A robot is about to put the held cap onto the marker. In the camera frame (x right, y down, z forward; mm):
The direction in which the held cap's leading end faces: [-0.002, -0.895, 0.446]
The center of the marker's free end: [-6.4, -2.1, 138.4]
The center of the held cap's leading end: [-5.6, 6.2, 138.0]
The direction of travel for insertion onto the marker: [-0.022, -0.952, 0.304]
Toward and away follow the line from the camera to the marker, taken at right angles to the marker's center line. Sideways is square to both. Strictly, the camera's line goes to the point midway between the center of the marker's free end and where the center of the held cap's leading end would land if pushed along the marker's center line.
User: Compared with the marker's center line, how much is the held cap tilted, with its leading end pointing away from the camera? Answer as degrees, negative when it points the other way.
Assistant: 9

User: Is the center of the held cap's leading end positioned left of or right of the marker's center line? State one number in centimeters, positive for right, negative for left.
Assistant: 0.1

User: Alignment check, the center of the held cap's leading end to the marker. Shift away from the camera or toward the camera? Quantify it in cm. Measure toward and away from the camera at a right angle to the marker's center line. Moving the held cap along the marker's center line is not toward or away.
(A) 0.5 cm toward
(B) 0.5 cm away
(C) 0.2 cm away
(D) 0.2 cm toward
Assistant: D

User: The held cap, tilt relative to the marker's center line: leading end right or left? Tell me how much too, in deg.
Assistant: right, 1°
